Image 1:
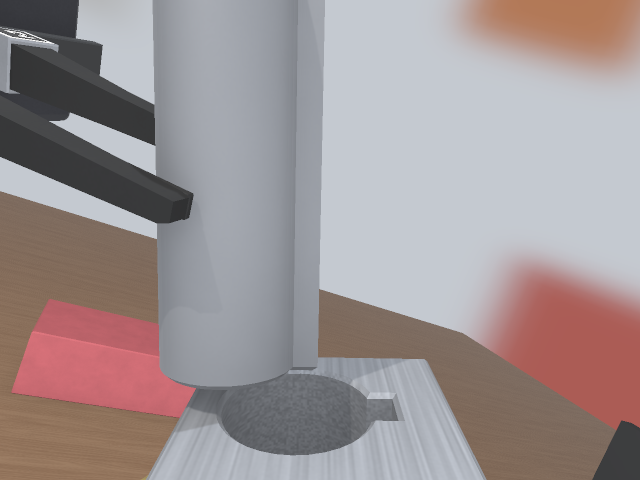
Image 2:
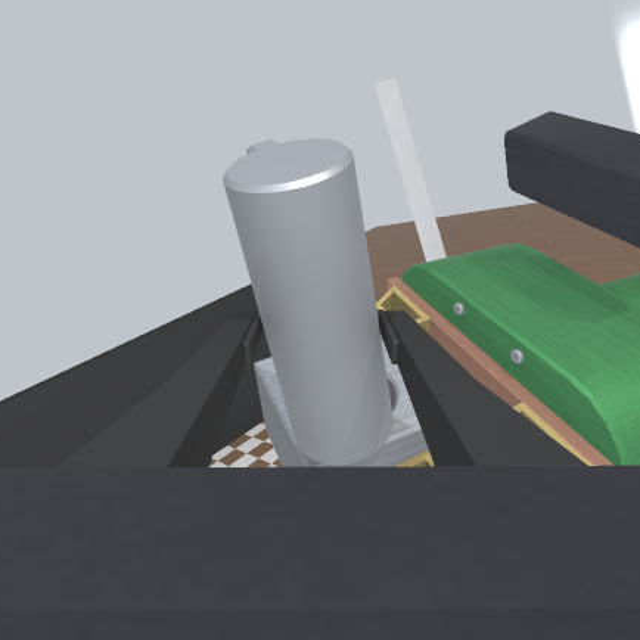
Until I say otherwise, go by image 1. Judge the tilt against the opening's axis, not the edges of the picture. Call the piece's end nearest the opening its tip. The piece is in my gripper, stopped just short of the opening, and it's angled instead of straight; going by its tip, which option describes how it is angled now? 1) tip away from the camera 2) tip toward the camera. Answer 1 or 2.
2
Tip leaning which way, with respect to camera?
Toward the camera.
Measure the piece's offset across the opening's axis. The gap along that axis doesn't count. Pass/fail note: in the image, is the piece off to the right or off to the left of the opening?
Off to the left
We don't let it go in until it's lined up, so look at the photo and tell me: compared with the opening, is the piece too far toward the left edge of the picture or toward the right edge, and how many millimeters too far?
Toward the left edge, 14.6 mm
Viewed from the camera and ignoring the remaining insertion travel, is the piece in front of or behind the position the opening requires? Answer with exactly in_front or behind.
behind
